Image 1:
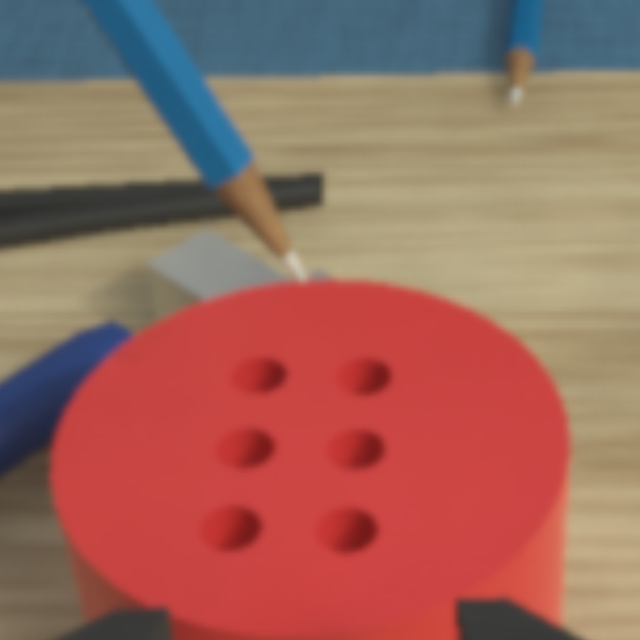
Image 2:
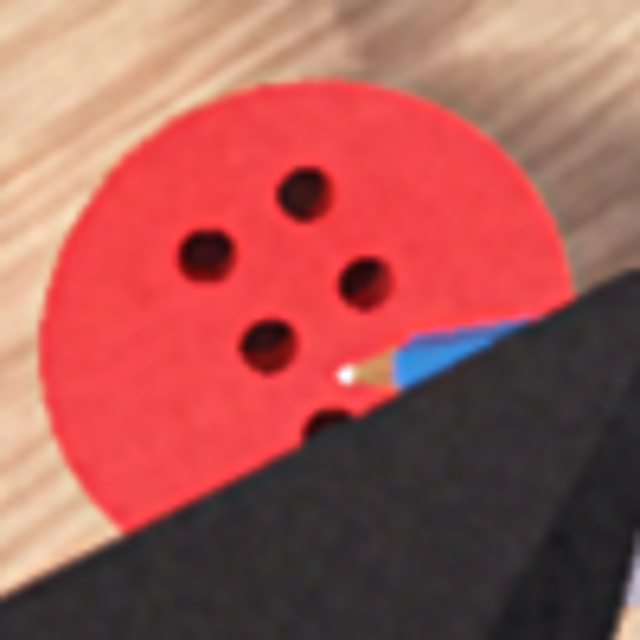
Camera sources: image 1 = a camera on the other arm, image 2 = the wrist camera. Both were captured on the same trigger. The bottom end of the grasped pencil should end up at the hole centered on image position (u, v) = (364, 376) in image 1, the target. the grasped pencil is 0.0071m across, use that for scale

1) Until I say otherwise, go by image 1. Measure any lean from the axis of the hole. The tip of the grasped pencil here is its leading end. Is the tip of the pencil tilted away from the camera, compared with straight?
No
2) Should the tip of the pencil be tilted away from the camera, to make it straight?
Yes
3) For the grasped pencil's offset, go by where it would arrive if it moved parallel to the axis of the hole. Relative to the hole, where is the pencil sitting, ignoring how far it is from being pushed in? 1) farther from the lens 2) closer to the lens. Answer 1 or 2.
2
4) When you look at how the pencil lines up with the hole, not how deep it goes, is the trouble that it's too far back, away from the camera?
No
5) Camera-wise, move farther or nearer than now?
Farther
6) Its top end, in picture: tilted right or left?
left
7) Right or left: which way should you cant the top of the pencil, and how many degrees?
Right, 26 degrees
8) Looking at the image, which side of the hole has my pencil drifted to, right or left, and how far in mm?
Left, 6.7 mm
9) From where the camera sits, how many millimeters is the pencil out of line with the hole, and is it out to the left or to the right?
6.7 mm, to the left
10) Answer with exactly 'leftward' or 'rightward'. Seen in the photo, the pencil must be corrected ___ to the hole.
rightward
